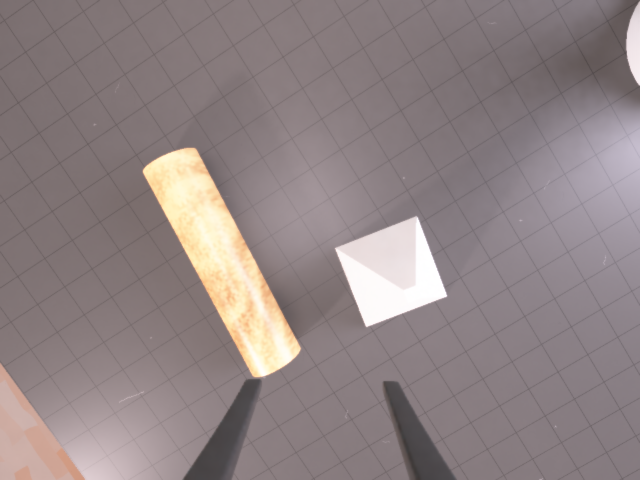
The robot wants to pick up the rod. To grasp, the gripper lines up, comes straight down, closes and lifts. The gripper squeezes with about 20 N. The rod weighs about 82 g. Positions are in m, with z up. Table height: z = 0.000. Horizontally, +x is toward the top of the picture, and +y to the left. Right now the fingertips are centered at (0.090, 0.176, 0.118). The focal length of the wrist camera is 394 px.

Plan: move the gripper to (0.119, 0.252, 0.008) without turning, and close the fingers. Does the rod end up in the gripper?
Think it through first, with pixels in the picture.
Open fingertips: (172, 264) and (242, 265)
Their height above the table: 0.008 m
Way in: a finger hits the rod at (234, 275).
Answer: No.

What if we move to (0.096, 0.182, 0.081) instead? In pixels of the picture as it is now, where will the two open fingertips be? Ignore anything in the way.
(260, 337) and (357, 338)

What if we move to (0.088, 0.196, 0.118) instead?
(210, 388) and (330, 390)

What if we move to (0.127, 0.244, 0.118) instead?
(80, 290) and (202, 292)

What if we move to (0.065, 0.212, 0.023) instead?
(228, 352) and (301, 353)

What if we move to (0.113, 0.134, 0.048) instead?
(354, 286) and (438, 288)

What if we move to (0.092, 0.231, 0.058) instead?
(176, 329) and (263, 330)

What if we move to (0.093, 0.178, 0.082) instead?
(268, 343) and (366, 344)

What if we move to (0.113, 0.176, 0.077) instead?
(274, 299) and (370, 301)
